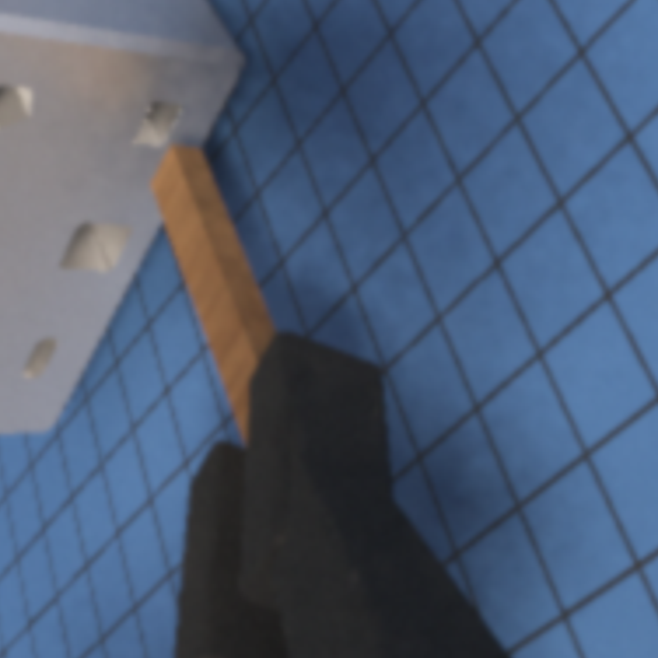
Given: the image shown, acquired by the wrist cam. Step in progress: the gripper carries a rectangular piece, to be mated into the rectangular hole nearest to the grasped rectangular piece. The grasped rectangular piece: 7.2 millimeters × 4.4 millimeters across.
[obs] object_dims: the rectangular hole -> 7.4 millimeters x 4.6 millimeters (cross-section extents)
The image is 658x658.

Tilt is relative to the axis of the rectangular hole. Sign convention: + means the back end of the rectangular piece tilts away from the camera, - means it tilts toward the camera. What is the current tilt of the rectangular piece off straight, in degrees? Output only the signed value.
-2

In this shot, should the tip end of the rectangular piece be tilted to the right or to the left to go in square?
It should be tilted to the left.
